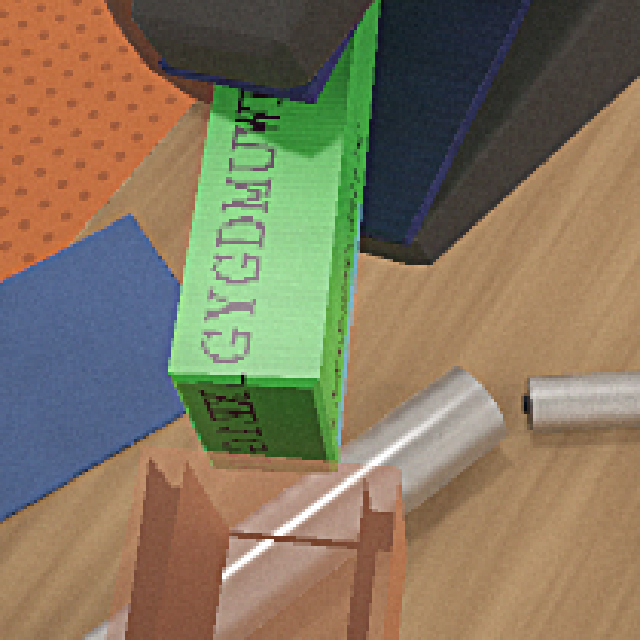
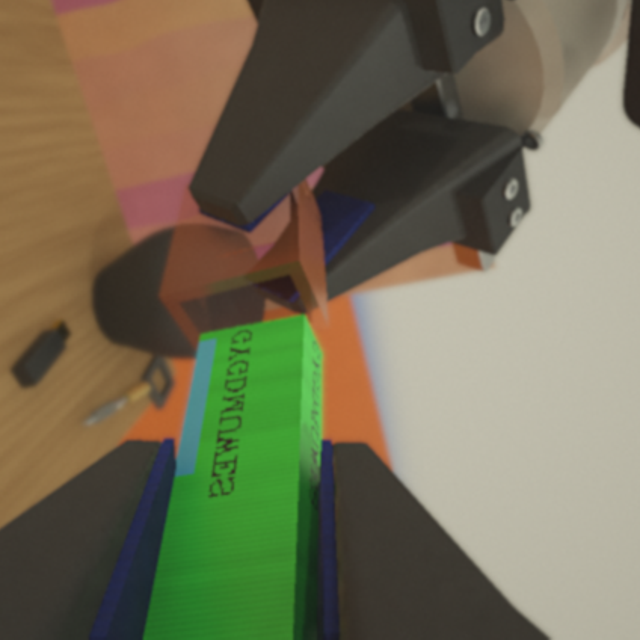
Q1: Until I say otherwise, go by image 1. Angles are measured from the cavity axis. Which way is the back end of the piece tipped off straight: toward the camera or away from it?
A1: The back end is tipped away from the camera.
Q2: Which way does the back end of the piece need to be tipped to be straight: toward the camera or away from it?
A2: The back end needs to be tipped toward the camera.
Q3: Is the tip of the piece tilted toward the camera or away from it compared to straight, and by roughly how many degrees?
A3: Toward the camera, 4°
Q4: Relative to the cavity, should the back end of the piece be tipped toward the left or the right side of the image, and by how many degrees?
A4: Toward the right side, 2 degrees
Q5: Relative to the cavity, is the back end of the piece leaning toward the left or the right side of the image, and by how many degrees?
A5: Toward the left side, 2 degrees
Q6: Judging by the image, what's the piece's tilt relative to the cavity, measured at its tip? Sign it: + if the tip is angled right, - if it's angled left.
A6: 2°
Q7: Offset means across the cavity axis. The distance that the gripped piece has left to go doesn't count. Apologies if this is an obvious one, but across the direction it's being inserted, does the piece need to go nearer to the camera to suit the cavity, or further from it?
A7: further
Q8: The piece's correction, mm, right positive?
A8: 3 mm
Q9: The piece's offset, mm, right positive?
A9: -3 mm
